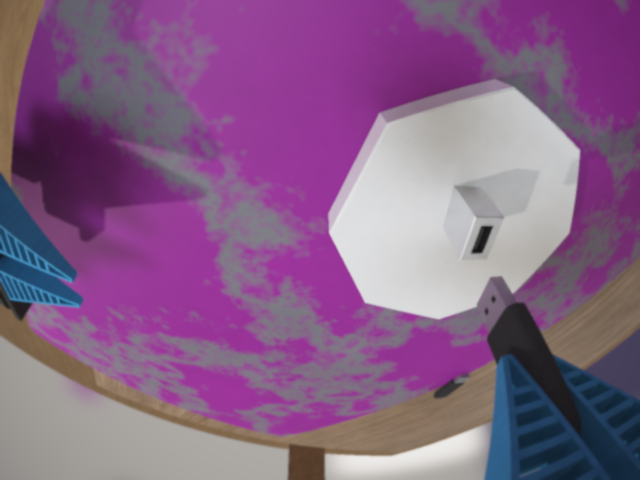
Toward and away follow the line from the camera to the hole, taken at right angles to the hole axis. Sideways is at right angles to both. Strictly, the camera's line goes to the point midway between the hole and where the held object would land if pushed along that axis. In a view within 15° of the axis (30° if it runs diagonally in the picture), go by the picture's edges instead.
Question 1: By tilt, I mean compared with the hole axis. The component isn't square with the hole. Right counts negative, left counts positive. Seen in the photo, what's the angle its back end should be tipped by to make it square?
2.5°
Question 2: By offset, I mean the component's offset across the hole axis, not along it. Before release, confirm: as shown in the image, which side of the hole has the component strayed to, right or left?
Left
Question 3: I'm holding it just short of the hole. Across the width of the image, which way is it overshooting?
To the left.
